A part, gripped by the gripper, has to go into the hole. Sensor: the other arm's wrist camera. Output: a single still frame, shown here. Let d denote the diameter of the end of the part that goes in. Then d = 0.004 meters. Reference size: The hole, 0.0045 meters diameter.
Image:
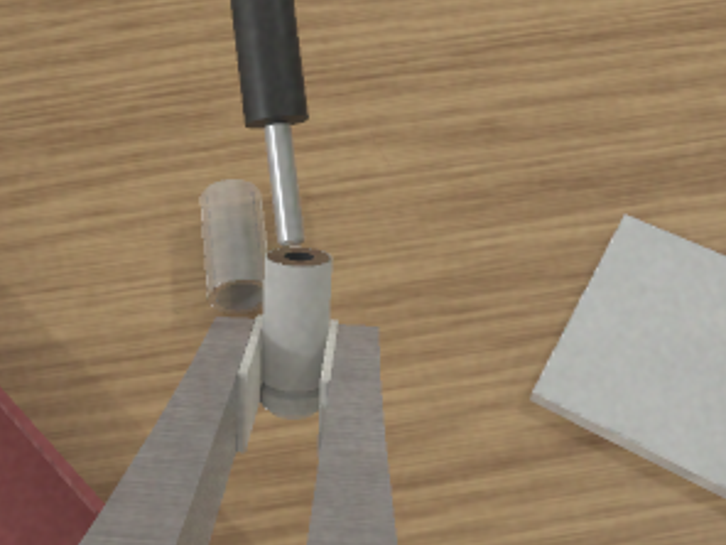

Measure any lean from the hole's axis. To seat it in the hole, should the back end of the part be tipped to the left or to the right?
right

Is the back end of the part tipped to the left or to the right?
left

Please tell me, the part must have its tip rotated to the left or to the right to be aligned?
To the left.

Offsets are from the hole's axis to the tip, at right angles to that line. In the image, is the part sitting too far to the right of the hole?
No

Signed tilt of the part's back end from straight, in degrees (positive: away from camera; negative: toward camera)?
+19°

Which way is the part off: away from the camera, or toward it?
toward
